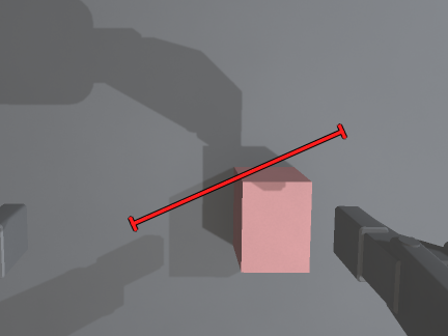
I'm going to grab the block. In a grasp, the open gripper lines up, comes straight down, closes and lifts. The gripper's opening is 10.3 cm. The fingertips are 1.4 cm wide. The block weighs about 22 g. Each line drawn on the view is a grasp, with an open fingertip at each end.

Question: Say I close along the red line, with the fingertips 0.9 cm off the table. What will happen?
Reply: It slips out as the fingers close.
